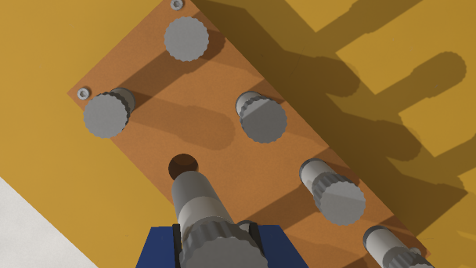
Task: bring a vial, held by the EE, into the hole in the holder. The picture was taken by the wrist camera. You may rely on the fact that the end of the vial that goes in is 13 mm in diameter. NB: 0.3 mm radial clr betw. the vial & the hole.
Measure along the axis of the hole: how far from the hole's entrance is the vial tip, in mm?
Can't tell exactly when looking along the axis: about 65 to 93 mm. A side view would help.
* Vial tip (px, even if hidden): (191, 190)
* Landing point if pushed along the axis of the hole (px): (190, 150)
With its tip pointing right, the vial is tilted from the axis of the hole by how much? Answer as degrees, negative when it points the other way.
-4
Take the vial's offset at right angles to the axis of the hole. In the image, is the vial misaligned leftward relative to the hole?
No
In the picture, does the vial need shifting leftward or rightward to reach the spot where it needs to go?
It needs shifting leftward.
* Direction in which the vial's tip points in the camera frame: [-0.02, 0.01, 1.00]
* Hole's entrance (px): (183, 168)
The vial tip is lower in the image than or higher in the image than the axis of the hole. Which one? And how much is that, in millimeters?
Higher, 8 mm
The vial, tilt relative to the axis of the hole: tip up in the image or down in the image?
Down
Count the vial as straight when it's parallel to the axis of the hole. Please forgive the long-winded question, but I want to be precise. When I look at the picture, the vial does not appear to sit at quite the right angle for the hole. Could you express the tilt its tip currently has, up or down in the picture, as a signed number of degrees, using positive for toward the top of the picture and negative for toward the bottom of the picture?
-4°
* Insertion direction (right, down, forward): [0.05, -0.05, 1.00]
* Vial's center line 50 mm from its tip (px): (206, 229)
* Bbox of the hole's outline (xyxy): [168, 153, 198, 183]
